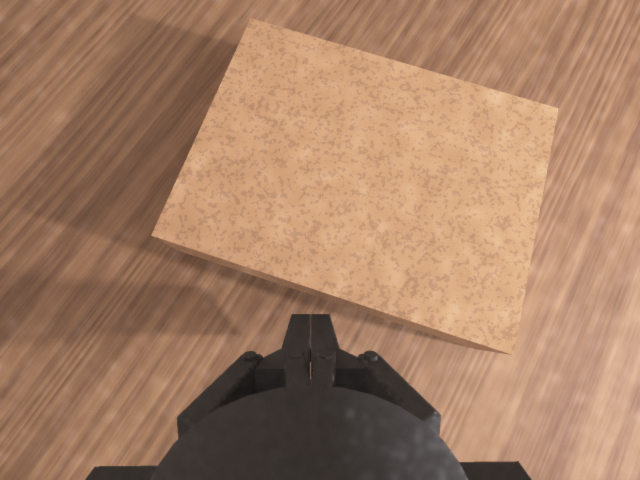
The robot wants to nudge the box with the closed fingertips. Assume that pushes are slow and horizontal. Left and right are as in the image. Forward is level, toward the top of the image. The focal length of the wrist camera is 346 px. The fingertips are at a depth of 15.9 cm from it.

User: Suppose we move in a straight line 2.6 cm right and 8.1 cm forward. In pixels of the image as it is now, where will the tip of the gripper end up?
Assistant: (361, 173)

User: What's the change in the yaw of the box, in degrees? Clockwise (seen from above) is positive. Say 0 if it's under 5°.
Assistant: 0
